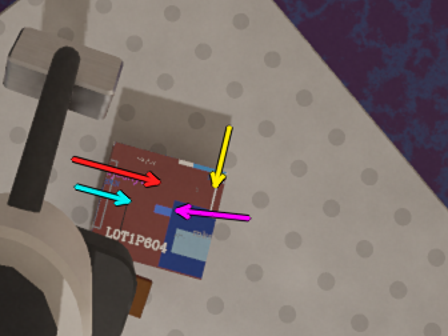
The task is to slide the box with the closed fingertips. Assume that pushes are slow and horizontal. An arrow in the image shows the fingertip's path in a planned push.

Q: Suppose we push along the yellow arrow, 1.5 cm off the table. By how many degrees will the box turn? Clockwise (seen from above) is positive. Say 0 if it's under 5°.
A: 12

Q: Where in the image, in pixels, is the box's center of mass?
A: (156, 208)

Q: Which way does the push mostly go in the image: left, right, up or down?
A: down
